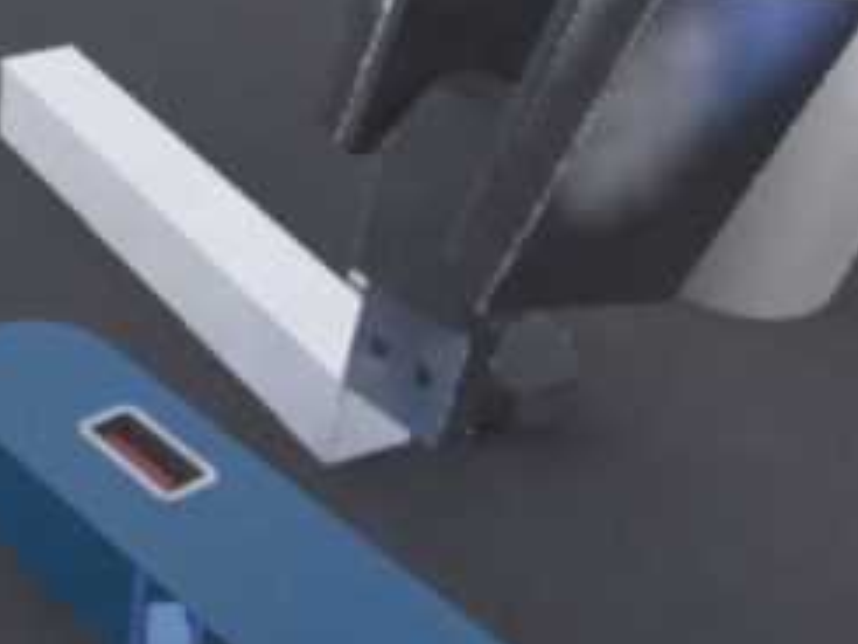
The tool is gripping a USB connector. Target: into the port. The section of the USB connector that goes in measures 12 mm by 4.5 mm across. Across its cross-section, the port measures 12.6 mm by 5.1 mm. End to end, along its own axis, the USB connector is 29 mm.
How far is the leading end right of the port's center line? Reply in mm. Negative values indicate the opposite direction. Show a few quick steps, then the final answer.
Leading end at (402, 410), port at (147, 451)
Gap along the axis ≈ 9.0 mm
Pushed straight in, it lands at (384, 489)
Its miss has a component of 240.9 px right
Scale that way ≈ 10.68 px/mm
Offset = 240.9 / 10.68 = 22.6 mm
Final answer: 22.6
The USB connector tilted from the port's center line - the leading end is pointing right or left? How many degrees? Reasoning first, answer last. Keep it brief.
Leading end at (402, 410)
20 mm back along its center line: (463, 203)
If it were straight, that would be at (448, 207)
The difference has a component of 15.7 px right
At about 12.73 px/mm, that's 15.7 / 12.73 = 1.2 mm
Its top leans asin(1.2 / 20) = 3° that way, so its leading end points left
Final answer: 3 degrees left
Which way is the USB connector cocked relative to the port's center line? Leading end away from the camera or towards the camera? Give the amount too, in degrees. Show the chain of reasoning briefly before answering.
If it were straight, the USB connector would be seen about 55° from end-on
It's seen about 59° from end-on
Its top leans 59 - 55 = 4° away from the camera, so its leading end points towards the camera
Final answer: 4 degrees towards
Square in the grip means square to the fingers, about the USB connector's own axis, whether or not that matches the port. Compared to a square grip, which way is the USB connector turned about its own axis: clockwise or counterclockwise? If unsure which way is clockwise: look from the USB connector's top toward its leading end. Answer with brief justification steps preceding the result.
Across its leading end, its midline runs from (355, 378) to (452, 444)
Square in the fingers, that would run from (369, 374) to (438, 448)
So it's rolled about 15° counterclockwise
Final answer: counterclockwise
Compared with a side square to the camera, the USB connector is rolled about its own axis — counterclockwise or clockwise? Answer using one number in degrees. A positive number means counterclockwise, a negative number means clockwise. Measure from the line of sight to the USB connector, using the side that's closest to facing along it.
-36
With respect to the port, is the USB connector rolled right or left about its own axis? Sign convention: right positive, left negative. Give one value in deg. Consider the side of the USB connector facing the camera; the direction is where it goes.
0
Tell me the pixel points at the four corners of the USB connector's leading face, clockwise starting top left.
(337, 384), (372, 371), (469, 437), (434, 452)
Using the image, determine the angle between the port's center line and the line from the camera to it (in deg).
53
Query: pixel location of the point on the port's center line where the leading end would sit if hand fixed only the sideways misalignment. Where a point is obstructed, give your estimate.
(153, 372)
